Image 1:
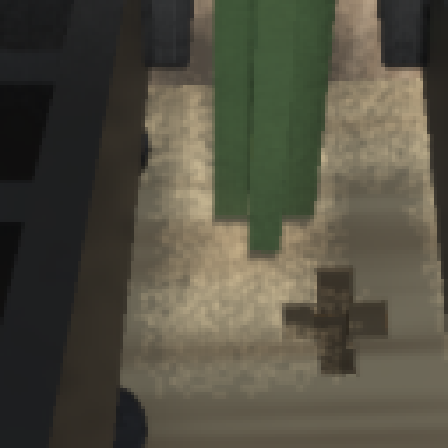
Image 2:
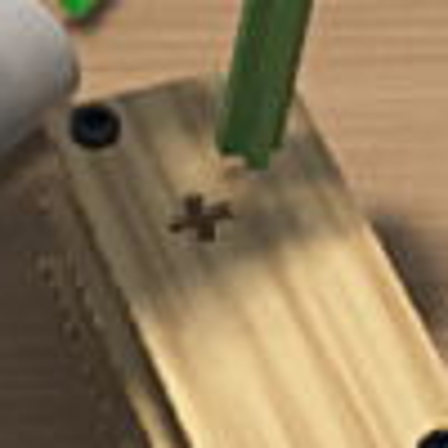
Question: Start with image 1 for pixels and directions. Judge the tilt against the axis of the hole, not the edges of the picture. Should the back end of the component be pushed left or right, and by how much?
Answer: Left, 2°

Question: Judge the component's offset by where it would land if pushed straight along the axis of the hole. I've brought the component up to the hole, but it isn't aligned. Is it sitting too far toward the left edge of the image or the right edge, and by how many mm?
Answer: The left edge, 5.7 mm

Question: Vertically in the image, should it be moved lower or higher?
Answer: Lower

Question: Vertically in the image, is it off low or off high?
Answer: High

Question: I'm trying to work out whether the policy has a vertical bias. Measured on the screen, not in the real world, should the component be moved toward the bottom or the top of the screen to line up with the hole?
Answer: Bottom

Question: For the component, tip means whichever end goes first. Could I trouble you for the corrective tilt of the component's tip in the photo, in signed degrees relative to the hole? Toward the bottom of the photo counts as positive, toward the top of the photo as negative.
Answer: -6°
